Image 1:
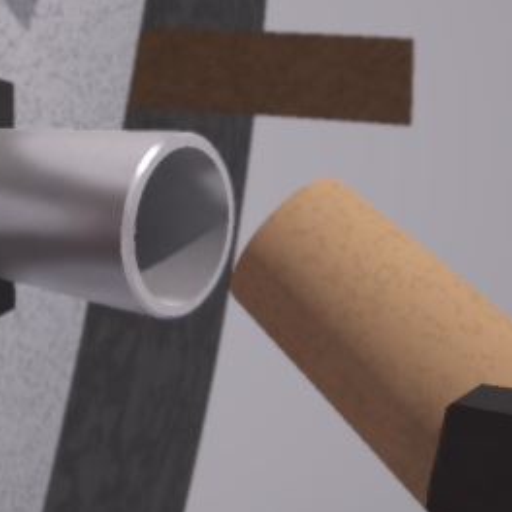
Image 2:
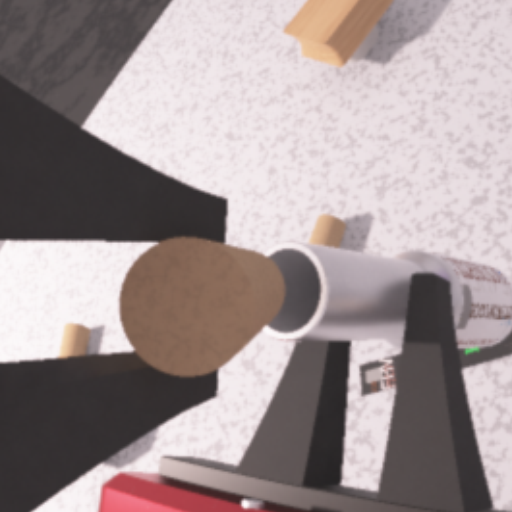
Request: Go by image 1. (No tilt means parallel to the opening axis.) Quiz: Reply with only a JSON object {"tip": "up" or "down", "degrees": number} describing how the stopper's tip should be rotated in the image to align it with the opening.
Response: {"tip": "down", "degrees": 32}
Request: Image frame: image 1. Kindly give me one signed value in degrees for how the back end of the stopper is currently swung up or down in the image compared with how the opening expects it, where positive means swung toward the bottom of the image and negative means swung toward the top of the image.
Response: +32°
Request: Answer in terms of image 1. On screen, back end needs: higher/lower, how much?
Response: Higher, 32°
